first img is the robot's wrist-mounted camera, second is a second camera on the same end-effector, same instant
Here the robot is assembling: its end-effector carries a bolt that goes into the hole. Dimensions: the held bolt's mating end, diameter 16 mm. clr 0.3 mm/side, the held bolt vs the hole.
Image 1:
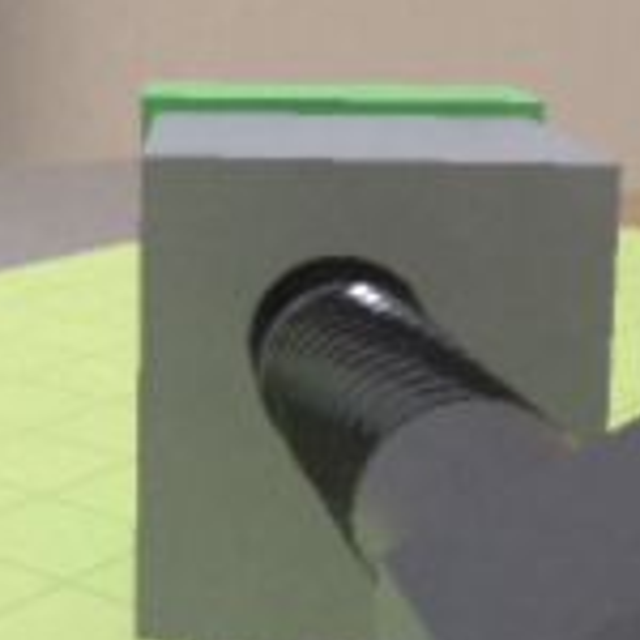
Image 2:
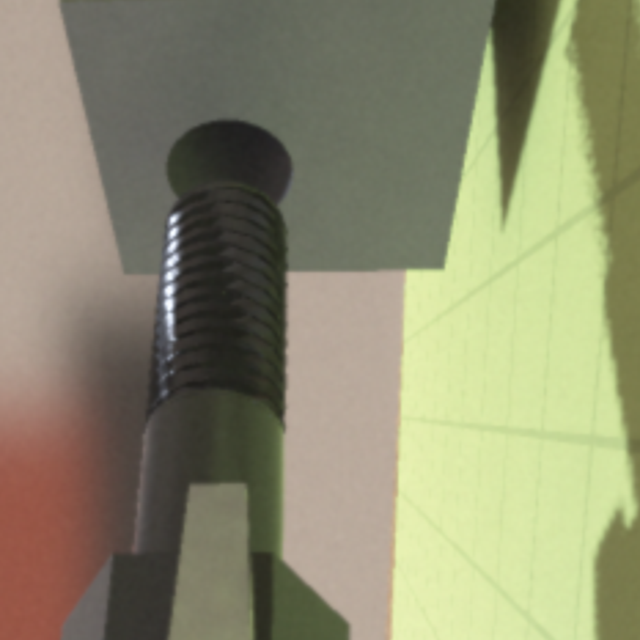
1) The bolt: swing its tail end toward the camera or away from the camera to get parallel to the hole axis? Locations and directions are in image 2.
away
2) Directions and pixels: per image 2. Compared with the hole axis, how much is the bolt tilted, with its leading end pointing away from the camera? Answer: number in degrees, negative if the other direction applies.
9
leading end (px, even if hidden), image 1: (347,369)
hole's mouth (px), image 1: (339,343)
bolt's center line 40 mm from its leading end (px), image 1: (506,554)
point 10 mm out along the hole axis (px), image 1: (348,372)
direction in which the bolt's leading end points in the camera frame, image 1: [0.01, -0.14, 0.99]
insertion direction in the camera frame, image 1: [0.16, -0.12, 0.98]
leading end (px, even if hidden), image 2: (225,232)
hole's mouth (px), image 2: (229,173)
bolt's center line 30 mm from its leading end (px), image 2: (216,413)
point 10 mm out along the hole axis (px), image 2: (226,235)
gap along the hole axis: 9.5 mm
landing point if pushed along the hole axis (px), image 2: (229,174)
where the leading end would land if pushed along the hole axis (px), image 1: (338,342)
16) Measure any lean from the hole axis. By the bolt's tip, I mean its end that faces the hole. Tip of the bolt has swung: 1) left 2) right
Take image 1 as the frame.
1
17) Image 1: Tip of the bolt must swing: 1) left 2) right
2
